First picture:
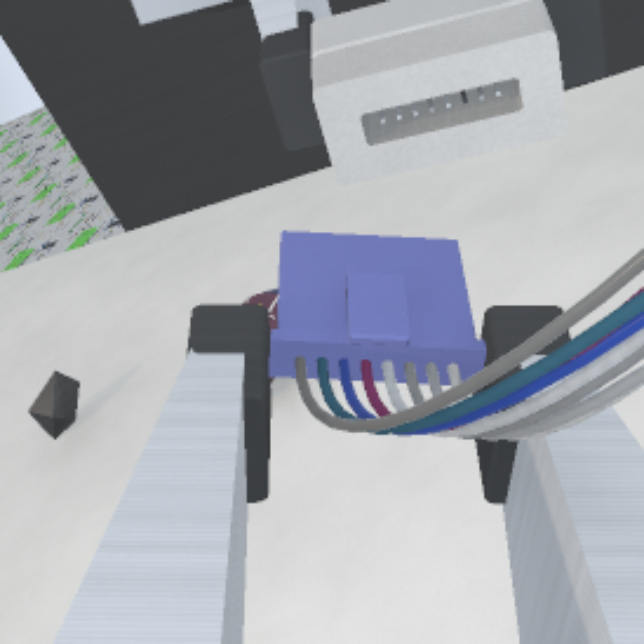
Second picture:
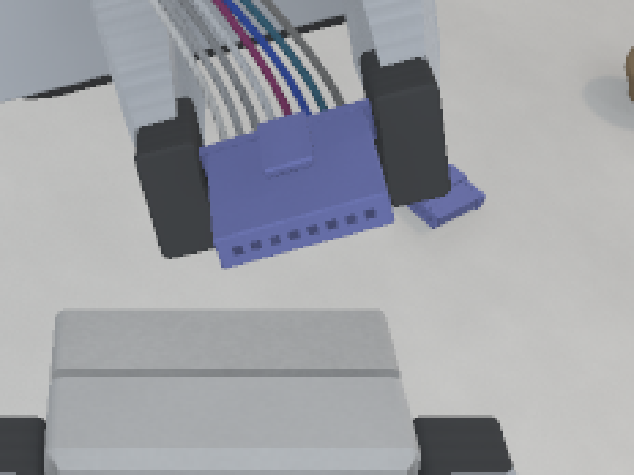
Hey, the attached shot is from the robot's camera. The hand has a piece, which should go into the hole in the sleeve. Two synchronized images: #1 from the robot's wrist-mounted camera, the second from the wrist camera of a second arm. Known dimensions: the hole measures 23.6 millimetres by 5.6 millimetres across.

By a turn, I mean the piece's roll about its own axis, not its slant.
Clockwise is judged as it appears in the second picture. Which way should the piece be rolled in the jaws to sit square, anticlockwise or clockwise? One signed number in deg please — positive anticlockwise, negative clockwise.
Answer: -3.3
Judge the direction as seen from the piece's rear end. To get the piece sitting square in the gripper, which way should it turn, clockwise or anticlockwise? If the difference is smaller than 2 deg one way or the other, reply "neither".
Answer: anticlockwise
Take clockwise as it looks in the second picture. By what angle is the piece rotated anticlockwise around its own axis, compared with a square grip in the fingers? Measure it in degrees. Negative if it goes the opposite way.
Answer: 3.3
